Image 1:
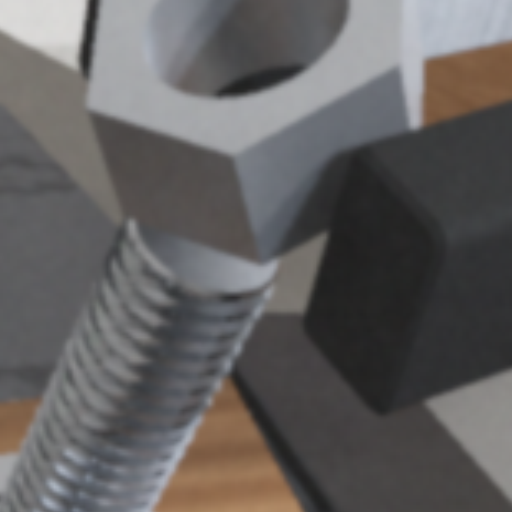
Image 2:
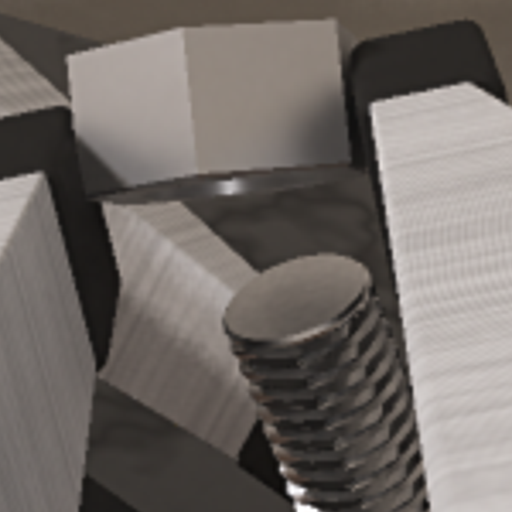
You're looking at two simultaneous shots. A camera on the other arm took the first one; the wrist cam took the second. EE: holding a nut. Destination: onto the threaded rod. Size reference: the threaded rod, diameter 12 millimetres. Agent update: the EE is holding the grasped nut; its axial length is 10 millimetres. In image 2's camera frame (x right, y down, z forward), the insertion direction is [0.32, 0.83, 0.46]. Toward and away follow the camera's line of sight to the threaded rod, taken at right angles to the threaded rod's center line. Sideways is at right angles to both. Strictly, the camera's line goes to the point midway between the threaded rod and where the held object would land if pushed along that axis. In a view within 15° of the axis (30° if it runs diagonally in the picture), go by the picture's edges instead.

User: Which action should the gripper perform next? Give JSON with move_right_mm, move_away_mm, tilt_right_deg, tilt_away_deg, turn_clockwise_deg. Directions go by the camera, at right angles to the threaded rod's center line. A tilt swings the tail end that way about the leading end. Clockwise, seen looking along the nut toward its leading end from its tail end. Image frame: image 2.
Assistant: {"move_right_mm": 1.5, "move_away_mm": -0.3, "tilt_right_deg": -15, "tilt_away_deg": -30, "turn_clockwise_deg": 0}
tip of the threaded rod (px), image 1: (207, 235)
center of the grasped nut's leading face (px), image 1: (273, 138)
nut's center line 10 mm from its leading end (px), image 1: (245, 22)
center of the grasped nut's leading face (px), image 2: (230, 187)
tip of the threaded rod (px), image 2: (294, 296)
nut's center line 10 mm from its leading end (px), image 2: (215, 49)
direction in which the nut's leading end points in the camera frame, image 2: [0.11, 0.99, -0.05]
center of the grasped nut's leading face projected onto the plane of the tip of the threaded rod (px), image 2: (274, 301)
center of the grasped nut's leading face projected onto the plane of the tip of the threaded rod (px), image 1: (216, 251)

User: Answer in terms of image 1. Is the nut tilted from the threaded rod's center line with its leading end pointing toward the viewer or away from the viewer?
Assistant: away

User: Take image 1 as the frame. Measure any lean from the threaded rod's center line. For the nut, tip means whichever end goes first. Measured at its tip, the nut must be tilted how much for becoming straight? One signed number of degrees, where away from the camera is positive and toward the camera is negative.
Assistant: -18.3°
